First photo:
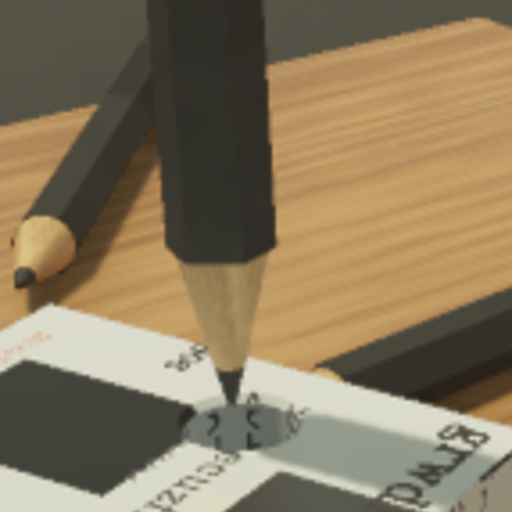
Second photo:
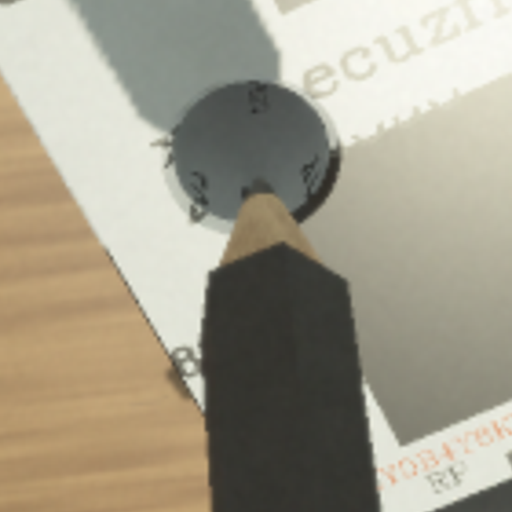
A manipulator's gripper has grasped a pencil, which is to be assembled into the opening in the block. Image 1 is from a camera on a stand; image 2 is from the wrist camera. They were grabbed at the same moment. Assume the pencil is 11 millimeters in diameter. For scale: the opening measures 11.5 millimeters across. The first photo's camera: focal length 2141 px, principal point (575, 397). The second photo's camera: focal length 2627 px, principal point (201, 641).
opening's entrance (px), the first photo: (241, 421)
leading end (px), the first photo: (232, 401)
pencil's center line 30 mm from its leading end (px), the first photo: (212, 116)
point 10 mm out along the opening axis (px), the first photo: (238, 331)
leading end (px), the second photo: (259, 183)
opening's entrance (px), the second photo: (251, 158)
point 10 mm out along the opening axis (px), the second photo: (258, 225)
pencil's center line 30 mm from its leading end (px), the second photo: (285, 425)
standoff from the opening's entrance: 1.9 mm
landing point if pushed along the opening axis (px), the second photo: (258, 170)
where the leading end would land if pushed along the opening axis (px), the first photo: (232, 418)
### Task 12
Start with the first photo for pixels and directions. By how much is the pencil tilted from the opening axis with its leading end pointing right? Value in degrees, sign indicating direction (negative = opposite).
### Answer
1
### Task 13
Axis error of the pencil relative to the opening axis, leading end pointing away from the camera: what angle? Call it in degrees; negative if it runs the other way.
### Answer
-2
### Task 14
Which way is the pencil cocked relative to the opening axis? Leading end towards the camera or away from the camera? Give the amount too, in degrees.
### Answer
towards, 2°
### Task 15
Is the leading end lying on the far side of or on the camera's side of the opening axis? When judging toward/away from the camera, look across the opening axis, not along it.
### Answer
far side
